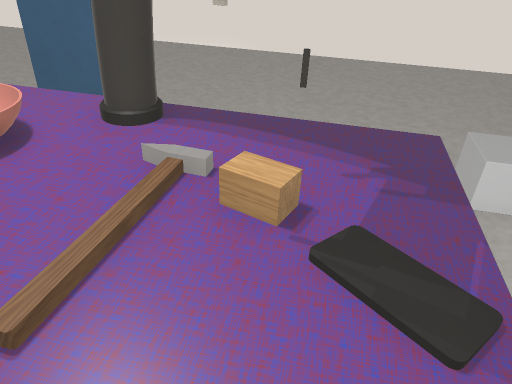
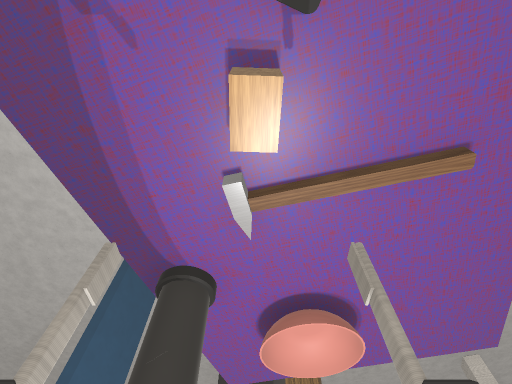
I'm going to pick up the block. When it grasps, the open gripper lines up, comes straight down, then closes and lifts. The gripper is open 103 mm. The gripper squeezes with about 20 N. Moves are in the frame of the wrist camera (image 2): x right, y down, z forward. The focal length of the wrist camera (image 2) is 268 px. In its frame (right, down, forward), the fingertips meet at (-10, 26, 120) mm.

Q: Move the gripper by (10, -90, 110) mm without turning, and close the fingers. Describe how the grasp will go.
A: The fingers miss it, and close on air.

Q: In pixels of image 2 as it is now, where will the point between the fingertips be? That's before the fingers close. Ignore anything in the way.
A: (256, 117)
